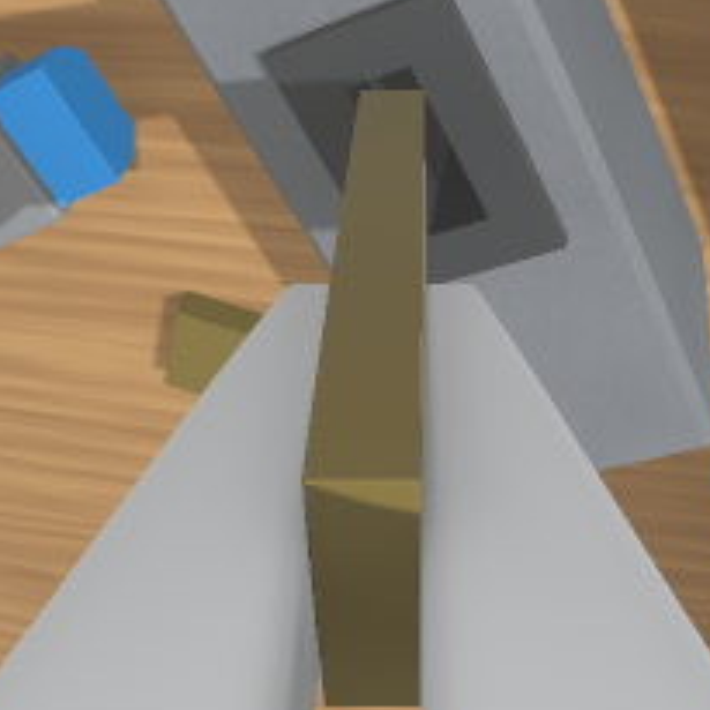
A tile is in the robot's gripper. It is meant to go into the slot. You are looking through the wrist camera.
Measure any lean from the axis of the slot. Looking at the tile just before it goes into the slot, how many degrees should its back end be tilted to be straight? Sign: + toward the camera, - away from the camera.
-11°
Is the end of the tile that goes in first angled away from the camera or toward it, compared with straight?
away
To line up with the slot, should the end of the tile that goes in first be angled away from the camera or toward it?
toward
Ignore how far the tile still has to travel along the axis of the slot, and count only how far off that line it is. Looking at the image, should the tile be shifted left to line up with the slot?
No
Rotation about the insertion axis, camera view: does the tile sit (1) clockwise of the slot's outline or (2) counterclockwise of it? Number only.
1
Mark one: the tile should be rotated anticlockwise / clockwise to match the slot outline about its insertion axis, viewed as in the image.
anticlockwise
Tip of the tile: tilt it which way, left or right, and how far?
5° to the right
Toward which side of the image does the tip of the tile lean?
Left
